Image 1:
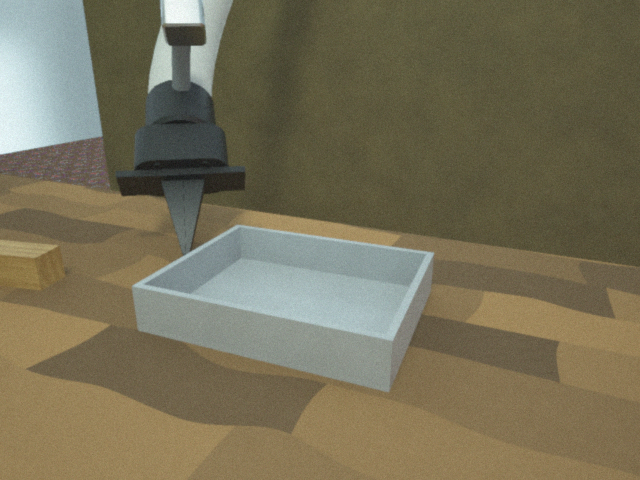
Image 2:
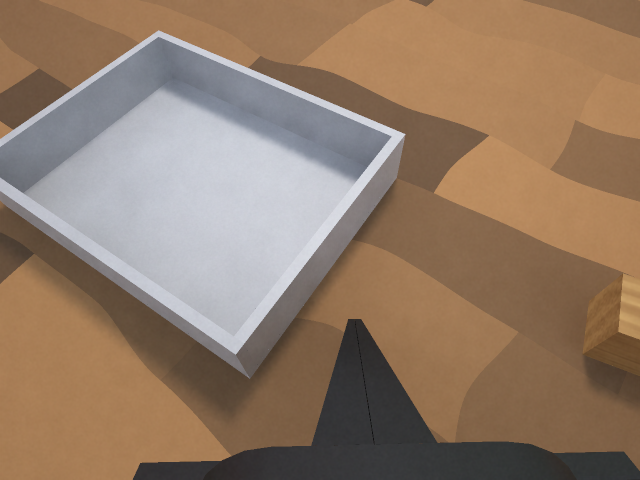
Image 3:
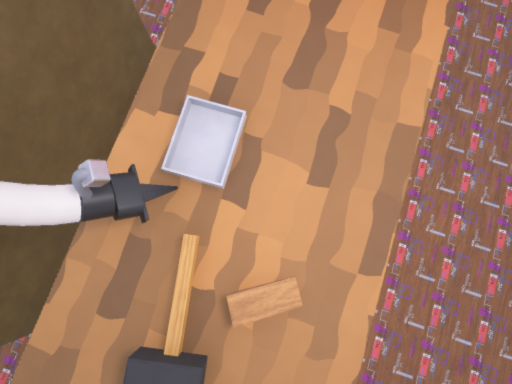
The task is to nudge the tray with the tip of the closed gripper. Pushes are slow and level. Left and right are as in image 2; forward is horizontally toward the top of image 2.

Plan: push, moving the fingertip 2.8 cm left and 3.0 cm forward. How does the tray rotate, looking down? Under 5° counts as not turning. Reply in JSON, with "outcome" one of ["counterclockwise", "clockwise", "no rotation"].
{"outcome": "no rotation"}

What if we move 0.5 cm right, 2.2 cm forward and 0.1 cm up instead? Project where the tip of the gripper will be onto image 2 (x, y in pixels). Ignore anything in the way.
[365, 266]

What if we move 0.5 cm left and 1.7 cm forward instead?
[337, 278]

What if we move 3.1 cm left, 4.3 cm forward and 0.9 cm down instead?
[274, 234]

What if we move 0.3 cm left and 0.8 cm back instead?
[346, 346]
